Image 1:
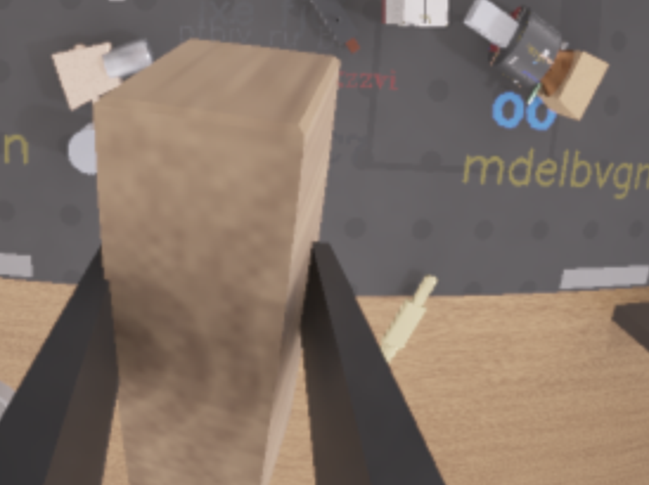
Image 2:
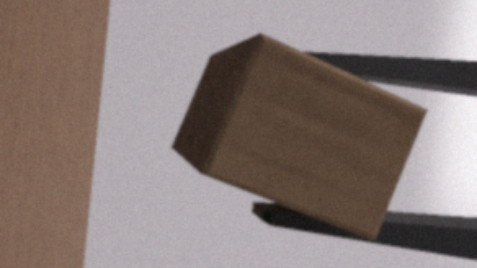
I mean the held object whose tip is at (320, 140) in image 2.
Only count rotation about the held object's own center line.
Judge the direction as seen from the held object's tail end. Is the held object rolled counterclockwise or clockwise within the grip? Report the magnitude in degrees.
counterclockwise, 16°

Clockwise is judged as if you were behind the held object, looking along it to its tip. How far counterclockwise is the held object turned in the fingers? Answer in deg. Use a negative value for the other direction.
16
